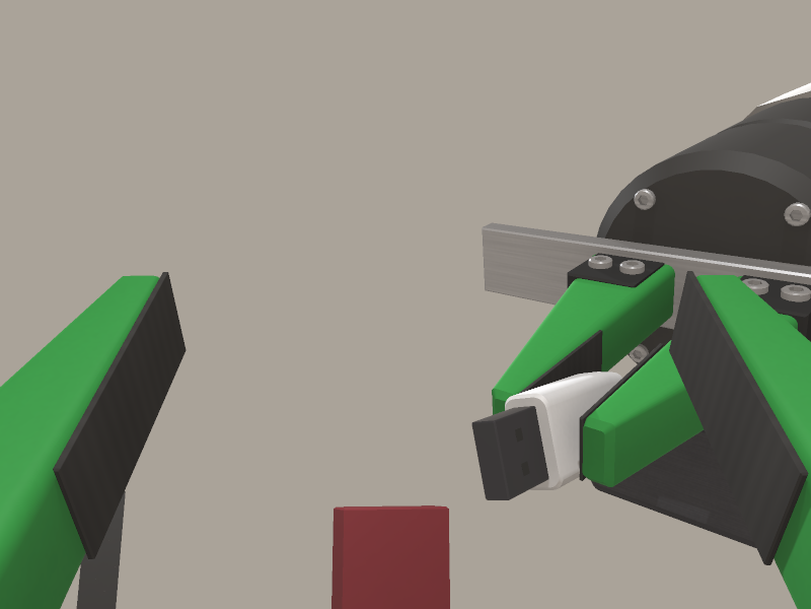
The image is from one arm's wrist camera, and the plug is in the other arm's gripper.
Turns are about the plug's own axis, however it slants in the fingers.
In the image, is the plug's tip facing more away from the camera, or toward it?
toward
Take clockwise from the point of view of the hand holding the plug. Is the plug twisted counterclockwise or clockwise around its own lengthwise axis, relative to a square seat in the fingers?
clockwise
